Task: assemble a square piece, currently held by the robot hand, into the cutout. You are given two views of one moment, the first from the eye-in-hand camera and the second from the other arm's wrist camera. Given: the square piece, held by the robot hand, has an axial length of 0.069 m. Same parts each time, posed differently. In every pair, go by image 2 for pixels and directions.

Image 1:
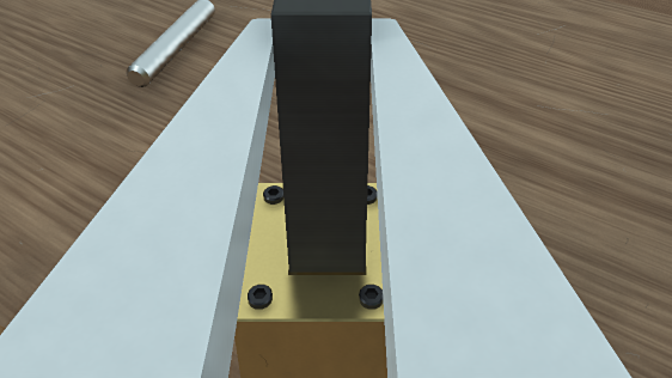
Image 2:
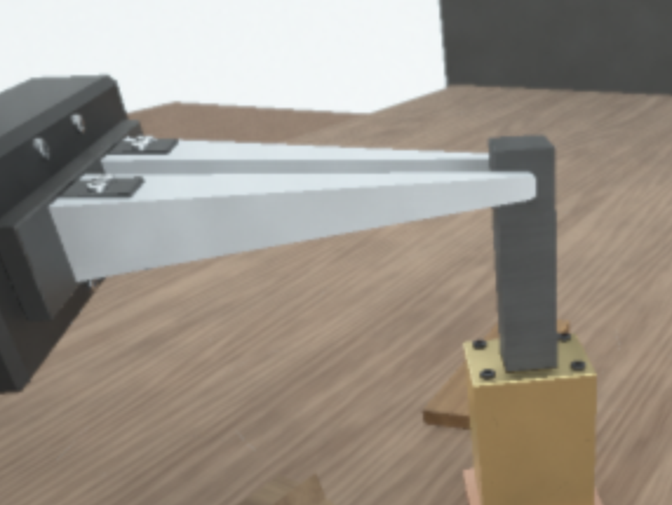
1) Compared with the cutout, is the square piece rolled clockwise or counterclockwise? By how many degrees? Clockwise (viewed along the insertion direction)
0°

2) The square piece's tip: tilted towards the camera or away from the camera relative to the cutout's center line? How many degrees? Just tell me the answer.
0°

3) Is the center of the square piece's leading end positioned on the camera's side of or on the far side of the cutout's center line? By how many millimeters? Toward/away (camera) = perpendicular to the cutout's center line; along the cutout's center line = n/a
0 mm

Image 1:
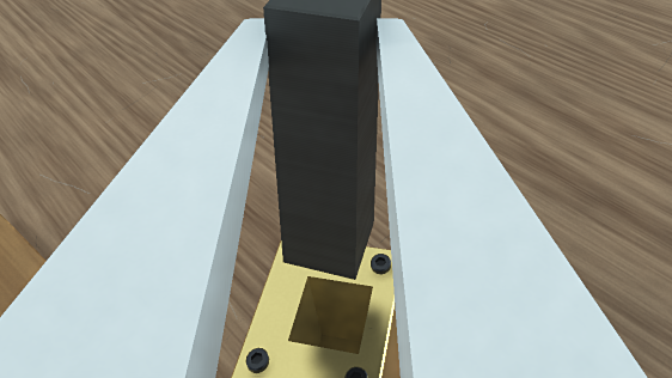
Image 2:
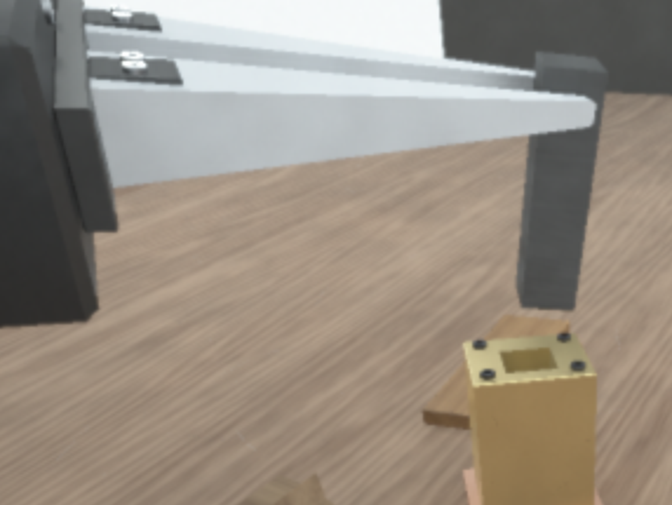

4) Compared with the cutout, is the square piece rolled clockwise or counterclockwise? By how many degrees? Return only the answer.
Clockwise, 2°

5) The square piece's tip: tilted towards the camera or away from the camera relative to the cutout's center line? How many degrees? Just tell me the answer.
Away, 3°

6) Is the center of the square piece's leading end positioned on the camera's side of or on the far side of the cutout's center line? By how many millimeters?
0 mm

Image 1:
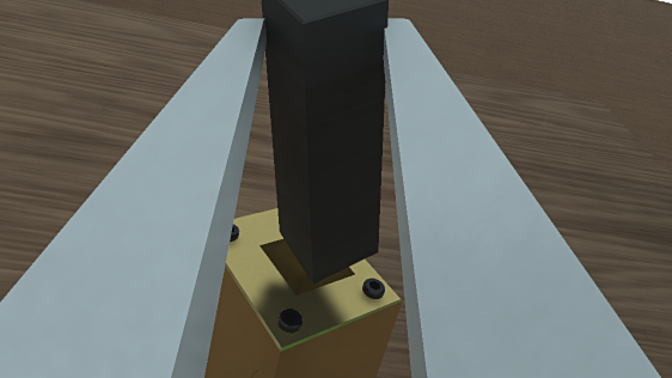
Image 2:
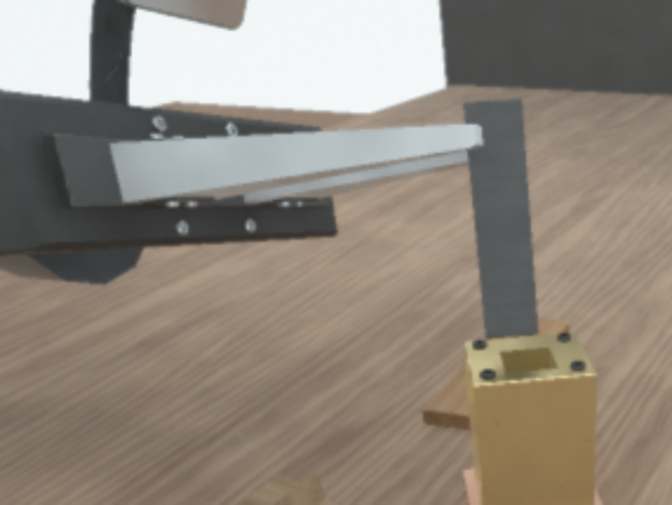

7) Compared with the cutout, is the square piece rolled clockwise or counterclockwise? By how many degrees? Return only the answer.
Clockwise, 5°

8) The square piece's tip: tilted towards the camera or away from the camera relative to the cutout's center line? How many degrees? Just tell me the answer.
Towards, 16°

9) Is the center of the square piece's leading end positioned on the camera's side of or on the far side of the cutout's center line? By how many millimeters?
Camera's side, 1 mm
